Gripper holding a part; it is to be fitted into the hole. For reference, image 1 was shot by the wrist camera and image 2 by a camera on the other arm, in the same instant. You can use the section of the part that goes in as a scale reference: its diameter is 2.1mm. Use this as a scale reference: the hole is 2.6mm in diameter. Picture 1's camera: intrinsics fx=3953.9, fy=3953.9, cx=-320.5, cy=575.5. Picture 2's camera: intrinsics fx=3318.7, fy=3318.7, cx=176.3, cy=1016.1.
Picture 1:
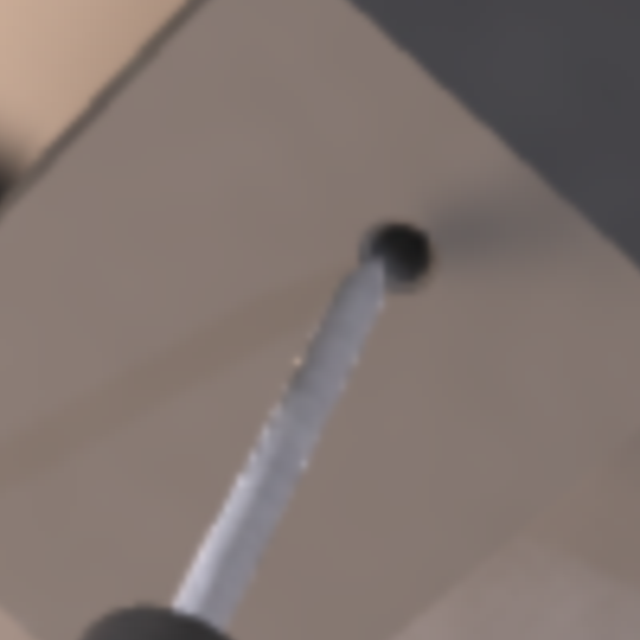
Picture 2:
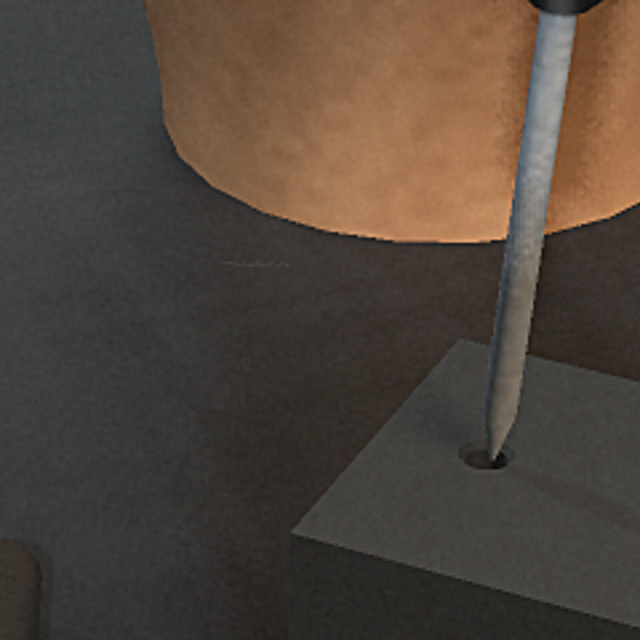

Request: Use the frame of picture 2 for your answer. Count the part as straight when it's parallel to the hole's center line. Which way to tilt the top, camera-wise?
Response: Toward the camera.
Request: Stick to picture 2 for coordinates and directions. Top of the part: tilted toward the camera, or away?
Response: Away
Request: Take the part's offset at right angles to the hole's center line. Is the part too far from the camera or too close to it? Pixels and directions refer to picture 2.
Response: Too close to the camera, by 0.7 mm.
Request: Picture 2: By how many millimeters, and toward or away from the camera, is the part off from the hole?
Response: 0.7 mm toward the camera.
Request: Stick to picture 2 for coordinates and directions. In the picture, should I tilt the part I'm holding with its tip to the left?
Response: No
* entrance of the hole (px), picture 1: (399, 256)
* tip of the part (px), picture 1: (378, 257)
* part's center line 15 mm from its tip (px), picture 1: (279, 458)
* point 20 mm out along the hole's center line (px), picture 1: (247, 486)
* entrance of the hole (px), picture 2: (486, 454)
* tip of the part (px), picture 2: (492, 459)
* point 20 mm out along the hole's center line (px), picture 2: (505, 145)
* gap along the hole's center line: 0.2 mm
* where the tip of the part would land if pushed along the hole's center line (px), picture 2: (492, 461)
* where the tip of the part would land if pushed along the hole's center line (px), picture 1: (379, 256)
